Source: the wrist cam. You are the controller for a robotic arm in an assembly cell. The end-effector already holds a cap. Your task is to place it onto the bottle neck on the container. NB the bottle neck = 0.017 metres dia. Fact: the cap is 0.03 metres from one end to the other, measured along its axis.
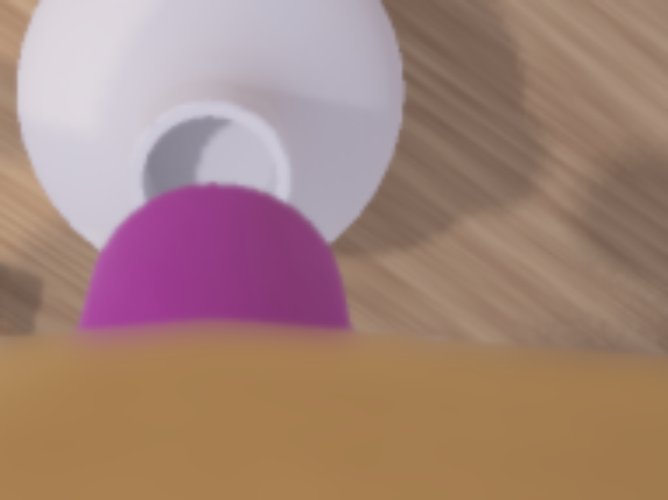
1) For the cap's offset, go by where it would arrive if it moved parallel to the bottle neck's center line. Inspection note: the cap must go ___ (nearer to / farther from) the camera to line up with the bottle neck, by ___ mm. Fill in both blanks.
Farther from, 1.0 mm
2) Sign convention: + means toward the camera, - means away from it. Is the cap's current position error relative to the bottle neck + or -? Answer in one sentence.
The error is +.
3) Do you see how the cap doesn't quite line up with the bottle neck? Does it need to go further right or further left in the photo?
It needs to go further left.
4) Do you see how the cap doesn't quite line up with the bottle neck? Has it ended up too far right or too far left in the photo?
It's ended up too far right.
